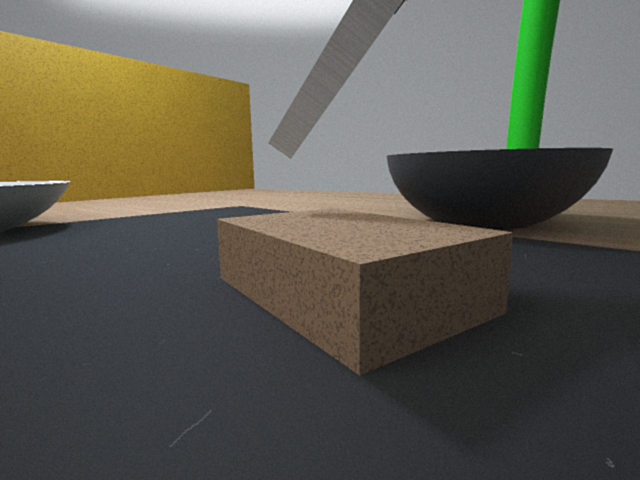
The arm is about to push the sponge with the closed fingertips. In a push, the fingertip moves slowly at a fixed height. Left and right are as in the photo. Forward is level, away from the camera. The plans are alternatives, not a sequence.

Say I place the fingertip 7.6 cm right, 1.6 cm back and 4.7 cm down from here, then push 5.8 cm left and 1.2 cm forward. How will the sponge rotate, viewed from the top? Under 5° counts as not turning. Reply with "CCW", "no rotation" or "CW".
CCW

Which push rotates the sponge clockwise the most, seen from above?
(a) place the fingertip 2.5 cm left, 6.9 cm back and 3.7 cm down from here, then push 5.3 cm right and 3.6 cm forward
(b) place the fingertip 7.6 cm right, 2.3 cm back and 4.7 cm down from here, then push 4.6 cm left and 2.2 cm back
(a)

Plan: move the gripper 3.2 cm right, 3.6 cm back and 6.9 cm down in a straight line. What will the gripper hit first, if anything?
The sponge

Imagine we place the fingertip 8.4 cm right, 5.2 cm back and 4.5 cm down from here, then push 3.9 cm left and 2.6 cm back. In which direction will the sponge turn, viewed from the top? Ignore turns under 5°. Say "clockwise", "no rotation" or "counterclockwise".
clockwise

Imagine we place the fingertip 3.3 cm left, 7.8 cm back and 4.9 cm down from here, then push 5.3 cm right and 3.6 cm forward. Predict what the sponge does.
It slides, and turns clockwise by about 35° (seen from above).

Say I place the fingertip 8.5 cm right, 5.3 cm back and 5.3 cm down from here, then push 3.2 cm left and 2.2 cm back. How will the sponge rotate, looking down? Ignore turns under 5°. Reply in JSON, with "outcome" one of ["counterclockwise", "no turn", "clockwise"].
{"outcome": "clockwise"}
